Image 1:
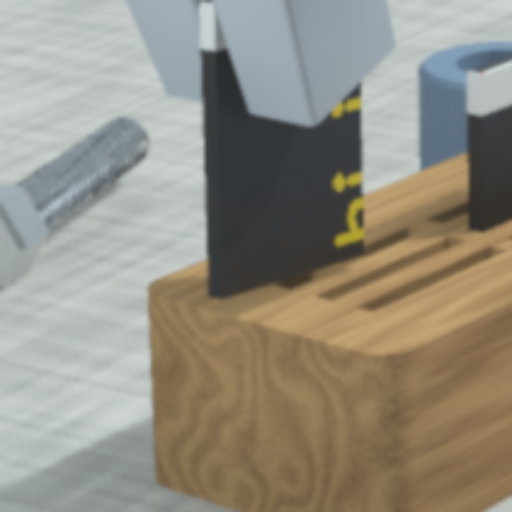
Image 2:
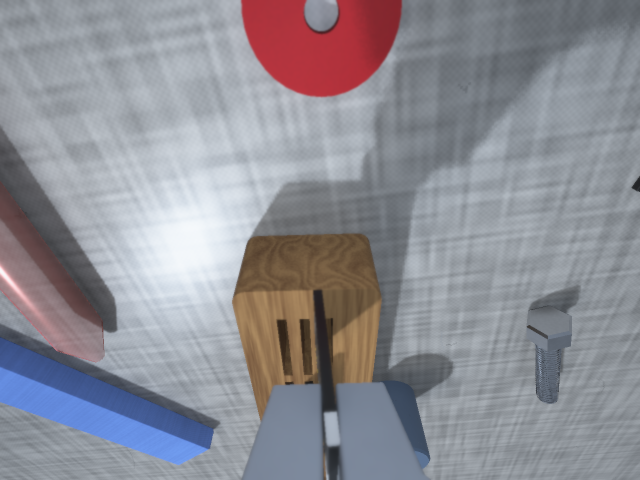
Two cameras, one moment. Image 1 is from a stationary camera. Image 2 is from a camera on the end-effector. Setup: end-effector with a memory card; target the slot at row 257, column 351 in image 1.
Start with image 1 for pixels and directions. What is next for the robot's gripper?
Tilt the memory card's tail end 6° closer to the camera, pivoting on its leading end. Shift the memory card 7.1 mm right and 12.0 mm farther from the camera. Then guide it straight in.
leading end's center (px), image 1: x=288, y=276
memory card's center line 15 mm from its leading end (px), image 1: x=285, y=142
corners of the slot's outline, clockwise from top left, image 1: x=272, y=285, x=408, y=227, x=426, y=231, x=290, y=290
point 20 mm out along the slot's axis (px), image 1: x=347, y=89
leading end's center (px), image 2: x=318, y=321
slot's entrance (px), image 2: x=328, y=348
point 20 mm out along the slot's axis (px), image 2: x=331, y=422
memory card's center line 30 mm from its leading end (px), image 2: x=331, y=458
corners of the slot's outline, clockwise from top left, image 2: x=322, y=318, x=332, y=318, x=332, y=374, x=323, y=374
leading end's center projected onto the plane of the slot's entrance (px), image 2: x=318, y=314
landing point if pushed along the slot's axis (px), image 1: x=289, y=295
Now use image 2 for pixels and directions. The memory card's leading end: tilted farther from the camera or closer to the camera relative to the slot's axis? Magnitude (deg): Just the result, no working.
closer, 5°
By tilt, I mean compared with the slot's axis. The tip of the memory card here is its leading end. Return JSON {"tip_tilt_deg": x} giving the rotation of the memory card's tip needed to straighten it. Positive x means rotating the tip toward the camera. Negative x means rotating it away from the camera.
{"tip_tilt_deg": -5}
